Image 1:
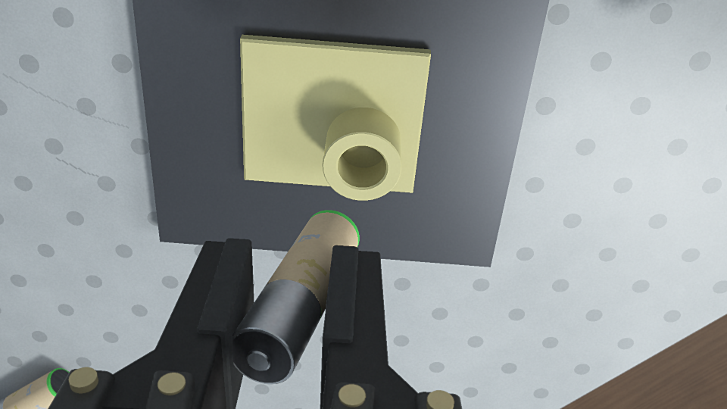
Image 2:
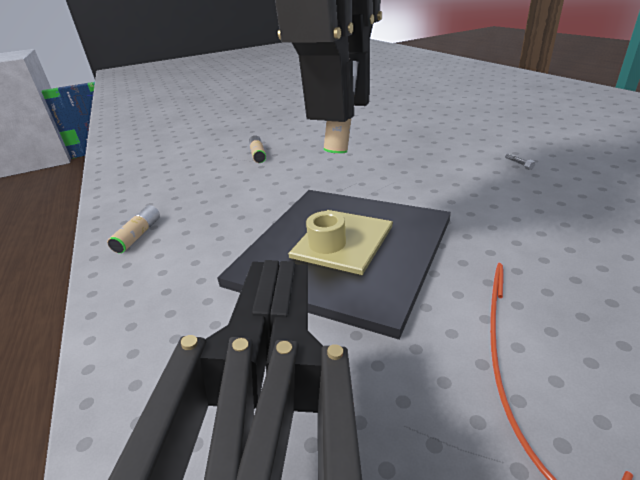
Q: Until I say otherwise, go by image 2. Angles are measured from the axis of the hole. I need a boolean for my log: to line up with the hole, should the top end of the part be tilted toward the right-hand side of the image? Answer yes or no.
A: no
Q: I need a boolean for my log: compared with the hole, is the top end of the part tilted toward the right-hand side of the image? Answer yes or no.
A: yes
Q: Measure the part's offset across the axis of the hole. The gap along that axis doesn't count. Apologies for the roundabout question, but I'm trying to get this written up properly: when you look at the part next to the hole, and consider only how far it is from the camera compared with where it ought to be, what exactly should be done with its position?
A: Move it closer to the camera
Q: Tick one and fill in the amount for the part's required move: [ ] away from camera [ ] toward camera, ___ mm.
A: Toward camera, 2.4 mm
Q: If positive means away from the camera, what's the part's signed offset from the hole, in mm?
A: +2.4 mm
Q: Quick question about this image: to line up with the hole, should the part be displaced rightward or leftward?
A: It should be displaced leftward.
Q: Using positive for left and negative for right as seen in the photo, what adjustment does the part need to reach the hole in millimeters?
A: +9.2 mm
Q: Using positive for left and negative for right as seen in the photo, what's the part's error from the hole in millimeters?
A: -9.2 mm
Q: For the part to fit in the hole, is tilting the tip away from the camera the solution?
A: Yes
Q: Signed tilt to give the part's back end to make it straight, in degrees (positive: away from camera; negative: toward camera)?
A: -10°
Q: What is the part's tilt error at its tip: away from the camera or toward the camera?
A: The tip is off by 10° toward the camera.
